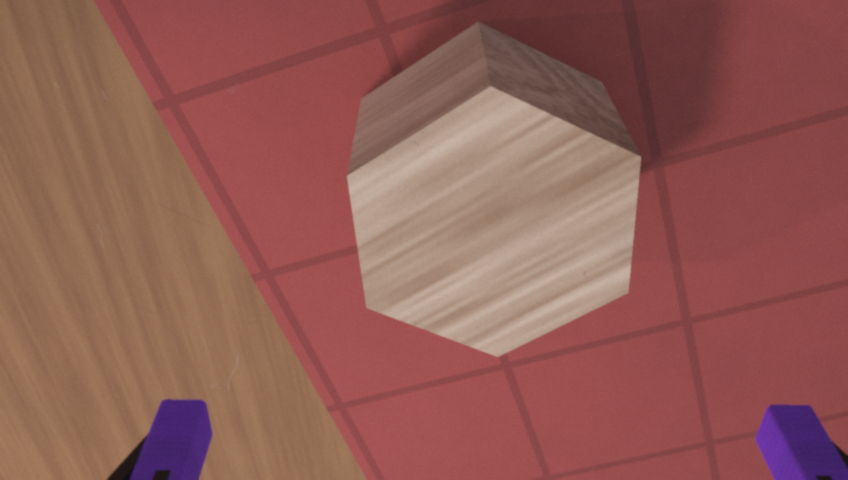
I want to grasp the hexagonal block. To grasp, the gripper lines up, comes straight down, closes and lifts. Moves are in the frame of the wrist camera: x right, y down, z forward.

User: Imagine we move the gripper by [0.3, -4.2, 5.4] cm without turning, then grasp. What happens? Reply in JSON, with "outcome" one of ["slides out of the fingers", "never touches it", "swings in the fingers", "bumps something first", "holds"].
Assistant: {"outcome": "holds"}
